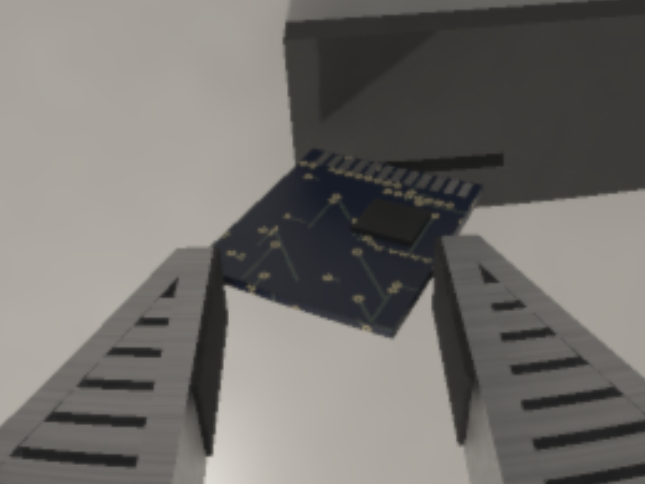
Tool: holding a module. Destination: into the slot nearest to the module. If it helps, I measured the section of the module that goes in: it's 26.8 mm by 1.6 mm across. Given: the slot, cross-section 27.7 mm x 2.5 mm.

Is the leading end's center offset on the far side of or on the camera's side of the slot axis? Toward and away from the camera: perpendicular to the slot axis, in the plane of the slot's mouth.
camera's side
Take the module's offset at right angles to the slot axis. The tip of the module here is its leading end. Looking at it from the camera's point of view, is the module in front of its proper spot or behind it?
front
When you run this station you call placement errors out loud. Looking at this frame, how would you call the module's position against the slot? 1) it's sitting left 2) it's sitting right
1
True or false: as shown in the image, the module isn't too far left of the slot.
False
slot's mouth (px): [416, 166]
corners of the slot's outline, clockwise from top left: [327, 165], [503, 152], [503, 166], [328, 178]
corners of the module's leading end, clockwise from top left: [313, 147], [483, 184], [483, 193], [314, 156]
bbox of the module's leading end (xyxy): [313, 147, 483, 193]
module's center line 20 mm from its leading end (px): [332, 247]
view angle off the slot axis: 33 degrees
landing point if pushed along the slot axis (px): [391, 141]
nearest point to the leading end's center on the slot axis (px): [421, 195]
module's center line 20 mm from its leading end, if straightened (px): [405, 256]
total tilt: 27 degrees
